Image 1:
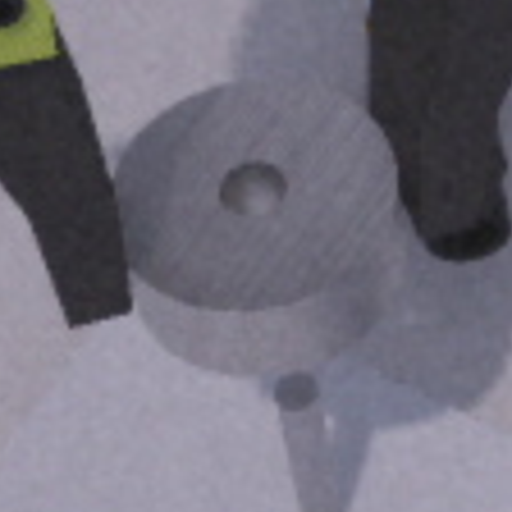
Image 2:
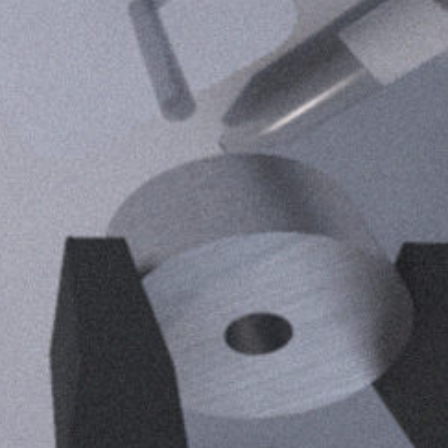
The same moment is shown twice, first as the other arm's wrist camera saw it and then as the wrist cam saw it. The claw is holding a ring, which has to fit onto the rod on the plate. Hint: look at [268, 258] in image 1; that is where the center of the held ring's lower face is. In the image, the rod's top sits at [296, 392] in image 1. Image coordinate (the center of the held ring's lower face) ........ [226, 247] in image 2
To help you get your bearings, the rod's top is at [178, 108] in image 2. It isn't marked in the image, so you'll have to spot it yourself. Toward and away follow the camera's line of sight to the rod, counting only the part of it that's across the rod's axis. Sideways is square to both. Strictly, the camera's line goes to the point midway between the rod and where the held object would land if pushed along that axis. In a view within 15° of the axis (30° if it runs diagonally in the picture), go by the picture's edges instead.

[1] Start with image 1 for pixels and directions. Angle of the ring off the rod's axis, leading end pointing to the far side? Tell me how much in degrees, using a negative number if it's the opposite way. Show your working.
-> If it were straight, the ring would be seen about 36° from end-on
It's seen about 36° from end-on
Its back end leans 36 - 36 = 0°
Answer: 0
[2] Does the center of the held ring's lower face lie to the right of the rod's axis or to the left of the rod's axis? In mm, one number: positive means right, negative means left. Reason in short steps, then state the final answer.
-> Leading end at [268, 258], rod at [296, 392]
Gap along the axis ≈ 34.5 mm
Pushed straight on, it lands at [297, 396]
Its miss has a component of 0.3 px right
Scale that way ≈ 7.09 px/mm
Offset = 0.3 / 7.09 = 0.0 mm
Answer: 0.0
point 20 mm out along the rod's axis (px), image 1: [279, 315]
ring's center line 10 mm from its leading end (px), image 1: [258, 212]
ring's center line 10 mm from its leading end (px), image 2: [247, 303]
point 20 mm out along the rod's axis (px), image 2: [204, 178]
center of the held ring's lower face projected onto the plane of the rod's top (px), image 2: [177, 111]
